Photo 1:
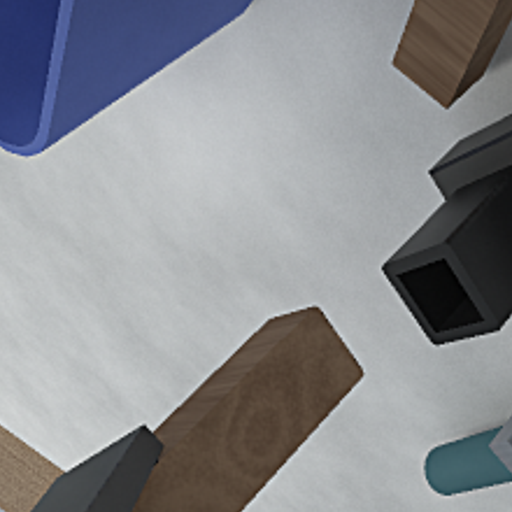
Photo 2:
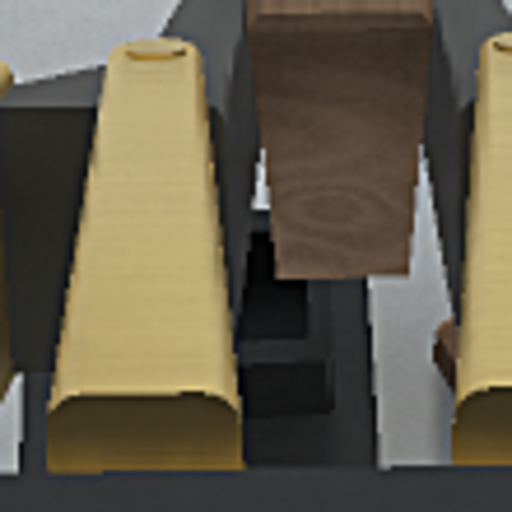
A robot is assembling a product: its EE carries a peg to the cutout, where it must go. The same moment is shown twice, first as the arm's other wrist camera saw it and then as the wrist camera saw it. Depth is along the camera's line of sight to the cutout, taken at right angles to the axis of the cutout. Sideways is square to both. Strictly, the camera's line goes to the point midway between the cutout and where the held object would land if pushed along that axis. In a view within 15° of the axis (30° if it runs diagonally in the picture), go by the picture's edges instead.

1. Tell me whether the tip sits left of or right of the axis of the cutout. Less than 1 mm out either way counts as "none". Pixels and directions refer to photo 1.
left
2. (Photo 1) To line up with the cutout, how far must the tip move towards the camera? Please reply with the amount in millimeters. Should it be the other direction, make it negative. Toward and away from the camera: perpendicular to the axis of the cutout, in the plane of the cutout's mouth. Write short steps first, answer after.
Photo 1: tip at (319,342), cutout at (439,297)
Photo 2: tip at (342,218), cutout at (250,285)
Let g be the gap along the axis, d the offset away from photo 1's camera, and s the offset to the right in photo 1
s ≈ -11.9 mm
In photo 1 it looks 22.3 mm out along the axis: 0.78 g + 0.62 d + 0.02 s = 22.3
In photo 2 it looks 6.1 mm out along the axis: 0.31 g + 0.93 d - 0.18 s = 6.1
Solving: g = 34.7 mm, d = -7.3 mm
=> -7.3
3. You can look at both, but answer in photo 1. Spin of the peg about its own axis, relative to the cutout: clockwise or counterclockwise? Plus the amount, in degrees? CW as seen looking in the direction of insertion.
clockwise, 2°
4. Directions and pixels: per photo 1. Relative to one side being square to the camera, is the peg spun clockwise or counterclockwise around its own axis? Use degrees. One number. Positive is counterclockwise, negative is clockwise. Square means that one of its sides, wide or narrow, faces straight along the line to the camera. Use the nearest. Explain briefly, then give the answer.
Across its tip, its midline runs from (298,313) to (340,370)
Square to the camera, that would run from (293,316) to (345,368)
So it's rolled about 18° clockwise
=> -18
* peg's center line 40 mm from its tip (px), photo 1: (184,483)
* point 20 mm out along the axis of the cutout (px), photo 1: (390,352)
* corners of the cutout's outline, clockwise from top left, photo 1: (396,275), (444,257), (484,320), (435,333)
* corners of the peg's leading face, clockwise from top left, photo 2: (287,167), (395,166), (399,271), (287,273)
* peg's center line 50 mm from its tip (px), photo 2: (340,51)
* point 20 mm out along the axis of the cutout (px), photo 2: (242,240)
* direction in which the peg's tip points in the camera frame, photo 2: [0.01, 0.48, 0.88]
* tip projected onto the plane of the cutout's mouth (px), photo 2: (343,299)
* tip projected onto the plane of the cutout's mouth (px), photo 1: (415,244)
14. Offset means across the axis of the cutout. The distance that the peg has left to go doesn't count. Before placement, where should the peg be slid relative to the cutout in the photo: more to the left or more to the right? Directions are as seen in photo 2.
It should be slid more to the left.
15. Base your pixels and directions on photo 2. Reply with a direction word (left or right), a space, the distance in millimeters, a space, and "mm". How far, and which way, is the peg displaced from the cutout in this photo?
right 13.4 mm
